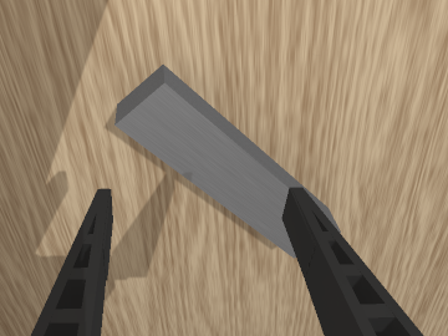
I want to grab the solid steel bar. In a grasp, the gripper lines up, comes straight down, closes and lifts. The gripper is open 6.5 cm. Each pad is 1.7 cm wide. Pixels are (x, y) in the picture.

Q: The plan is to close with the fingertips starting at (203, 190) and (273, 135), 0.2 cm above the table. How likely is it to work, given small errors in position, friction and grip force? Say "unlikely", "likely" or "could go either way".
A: likely
